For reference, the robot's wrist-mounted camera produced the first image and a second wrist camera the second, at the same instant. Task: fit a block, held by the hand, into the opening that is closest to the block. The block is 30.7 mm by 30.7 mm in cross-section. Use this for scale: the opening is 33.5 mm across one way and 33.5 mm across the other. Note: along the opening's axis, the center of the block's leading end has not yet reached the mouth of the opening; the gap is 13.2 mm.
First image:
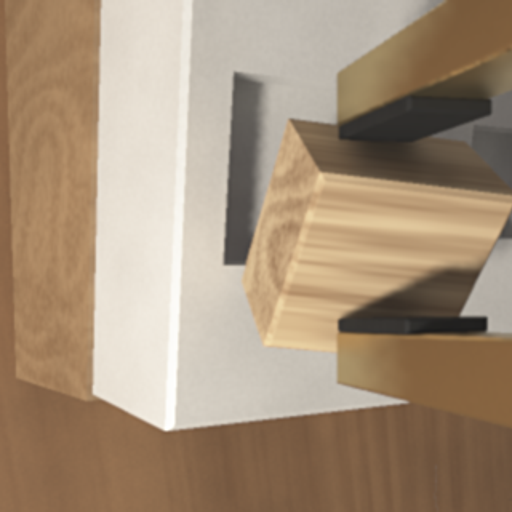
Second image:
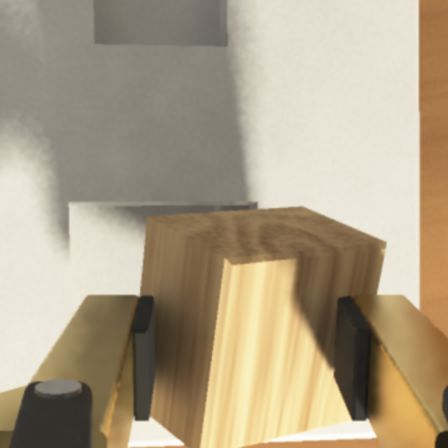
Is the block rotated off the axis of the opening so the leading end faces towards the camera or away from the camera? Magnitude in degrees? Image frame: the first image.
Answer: Away, 23°
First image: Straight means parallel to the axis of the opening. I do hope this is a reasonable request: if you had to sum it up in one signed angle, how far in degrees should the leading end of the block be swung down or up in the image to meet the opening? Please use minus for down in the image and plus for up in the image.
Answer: -26°
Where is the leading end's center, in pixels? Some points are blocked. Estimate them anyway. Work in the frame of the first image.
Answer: (346, 212)
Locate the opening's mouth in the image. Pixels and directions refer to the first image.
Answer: (302, 174)
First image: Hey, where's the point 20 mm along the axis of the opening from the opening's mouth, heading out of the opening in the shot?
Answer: (380, 172)
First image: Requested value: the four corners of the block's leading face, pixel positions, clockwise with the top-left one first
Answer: (290, 121), (456, 143), (394, 290), (245, 275)
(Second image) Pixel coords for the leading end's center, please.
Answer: (214, 299)
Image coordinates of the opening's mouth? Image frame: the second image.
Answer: (166, 296)
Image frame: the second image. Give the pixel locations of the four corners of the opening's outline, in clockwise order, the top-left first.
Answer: (68, 202), (257, 201), (260, 387), (73, 393)
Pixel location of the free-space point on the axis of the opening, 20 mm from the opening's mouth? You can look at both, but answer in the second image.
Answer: (179, 298)
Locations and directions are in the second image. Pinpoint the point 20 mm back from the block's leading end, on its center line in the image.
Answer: (290, 344)
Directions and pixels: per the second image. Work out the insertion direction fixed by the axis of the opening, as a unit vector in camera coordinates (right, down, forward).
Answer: [-0.14, -0.06, 0.99]
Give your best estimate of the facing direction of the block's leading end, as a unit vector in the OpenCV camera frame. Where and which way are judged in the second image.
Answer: [-0.56, -0.37, 0.74]
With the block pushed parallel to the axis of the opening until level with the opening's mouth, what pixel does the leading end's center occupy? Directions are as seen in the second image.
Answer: (203, 298)
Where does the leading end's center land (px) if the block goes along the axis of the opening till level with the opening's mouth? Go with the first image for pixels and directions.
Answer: (298, 210)
